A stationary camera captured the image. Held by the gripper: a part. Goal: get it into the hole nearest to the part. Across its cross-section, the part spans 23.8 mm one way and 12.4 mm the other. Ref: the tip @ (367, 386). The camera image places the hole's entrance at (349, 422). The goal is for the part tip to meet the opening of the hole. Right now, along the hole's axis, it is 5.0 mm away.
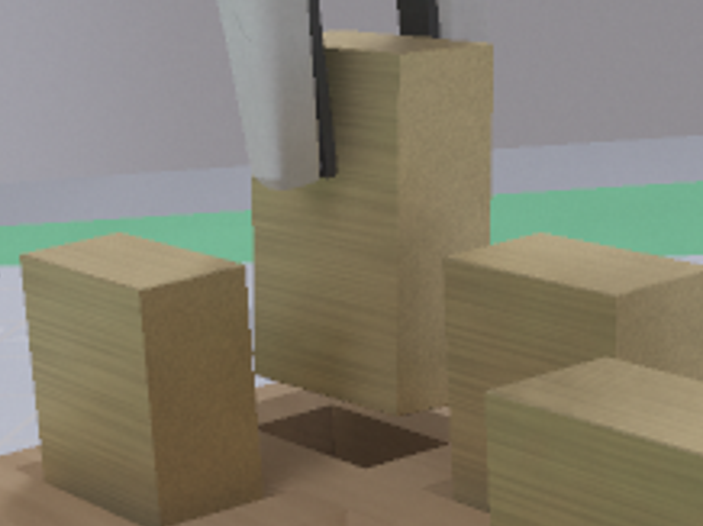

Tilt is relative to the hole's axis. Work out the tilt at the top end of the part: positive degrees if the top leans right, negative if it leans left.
+3°

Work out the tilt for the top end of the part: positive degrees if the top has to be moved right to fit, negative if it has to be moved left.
-3°

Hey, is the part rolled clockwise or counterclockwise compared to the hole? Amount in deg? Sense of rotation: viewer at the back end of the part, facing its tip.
counterclockwise, 3°

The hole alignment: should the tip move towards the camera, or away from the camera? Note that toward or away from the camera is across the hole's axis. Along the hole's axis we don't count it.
away

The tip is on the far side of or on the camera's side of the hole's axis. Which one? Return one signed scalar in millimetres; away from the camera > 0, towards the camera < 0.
-4

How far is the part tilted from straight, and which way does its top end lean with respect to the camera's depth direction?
2 degrees, top end away from the camera

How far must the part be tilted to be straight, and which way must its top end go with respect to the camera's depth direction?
2 degrees, top end toward the camera

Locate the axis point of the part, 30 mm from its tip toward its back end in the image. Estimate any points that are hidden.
(368, 104)

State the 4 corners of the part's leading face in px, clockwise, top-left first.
(254, 375), (341, 358), (487, 397), (396, 417)

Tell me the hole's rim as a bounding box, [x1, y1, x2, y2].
[237, 387, 467, 460]

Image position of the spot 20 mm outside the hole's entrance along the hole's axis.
(337, 243)

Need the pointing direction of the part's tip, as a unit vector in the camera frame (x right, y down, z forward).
[0.03, 0.95, 0.29]

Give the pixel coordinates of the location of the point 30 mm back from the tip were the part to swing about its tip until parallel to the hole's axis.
(351, 106)

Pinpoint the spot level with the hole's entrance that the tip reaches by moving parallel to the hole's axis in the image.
(370, 430)
